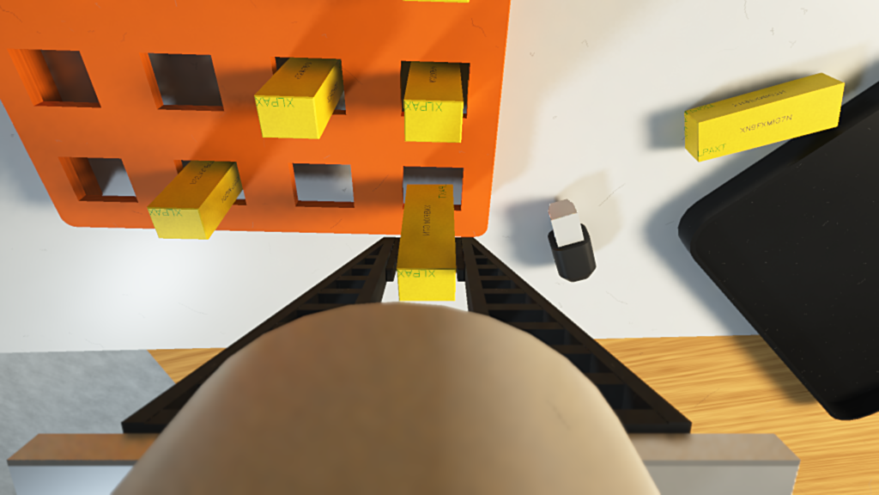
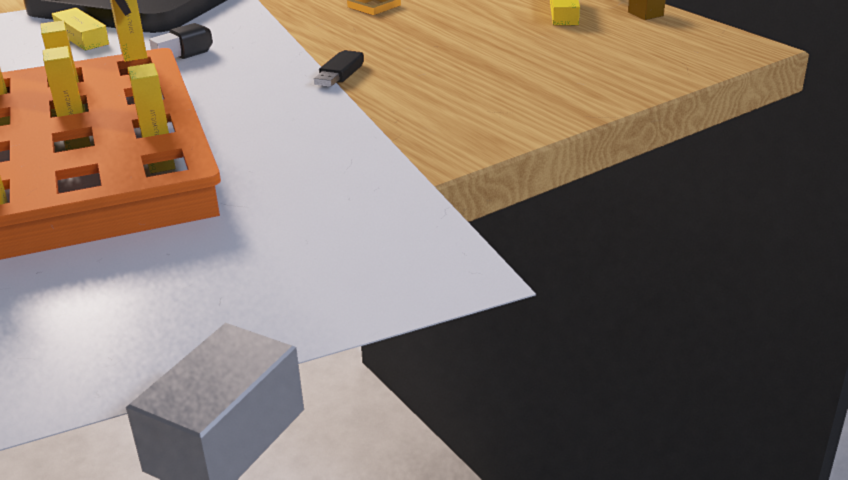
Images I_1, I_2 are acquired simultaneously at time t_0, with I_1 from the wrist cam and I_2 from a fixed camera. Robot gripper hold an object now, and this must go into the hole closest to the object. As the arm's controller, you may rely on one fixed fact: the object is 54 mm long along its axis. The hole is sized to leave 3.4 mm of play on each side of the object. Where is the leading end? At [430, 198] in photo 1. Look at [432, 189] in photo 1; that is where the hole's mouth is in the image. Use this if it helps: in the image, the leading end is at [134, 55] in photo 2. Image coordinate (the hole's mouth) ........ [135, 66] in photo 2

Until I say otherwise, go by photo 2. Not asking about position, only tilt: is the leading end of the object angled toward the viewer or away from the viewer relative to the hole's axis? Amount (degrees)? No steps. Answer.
0 deg

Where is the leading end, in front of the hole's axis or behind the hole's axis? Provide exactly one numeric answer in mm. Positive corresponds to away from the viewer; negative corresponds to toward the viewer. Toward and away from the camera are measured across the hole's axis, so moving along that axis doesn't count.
-1

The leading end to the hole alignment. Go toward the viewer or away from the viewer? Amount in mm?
Away, 1 mm

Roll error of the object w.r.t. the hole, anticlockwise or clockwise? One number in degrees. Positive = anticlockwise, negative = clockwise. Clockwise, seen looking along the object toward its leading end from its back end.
+2
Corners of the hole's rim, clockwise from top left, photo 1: [401, 165], [463, 167], [461, 210], [402, 209]
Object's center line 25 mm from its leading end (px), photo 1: [428, 233]
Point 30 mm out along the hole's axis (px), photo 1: [431, 229]
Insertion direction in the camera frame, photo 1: [0.00, -0.58, 0.81]
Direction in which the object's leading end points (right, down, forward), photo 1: [0.00, -0.58, 0.81]
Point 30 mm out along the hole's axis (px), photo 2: [125, 17]
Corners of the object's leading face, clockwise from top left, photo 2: [121, 52], [143, 48], [147, 58], [125, 61]
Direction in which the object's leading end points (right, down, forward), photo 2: [0.03, 0.85, 0.53]
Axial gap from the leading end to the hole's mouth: 7 mm
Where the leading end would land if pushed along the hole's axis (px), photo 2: [136, 66]
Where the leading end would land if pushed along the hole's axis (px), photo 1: [430, 190]
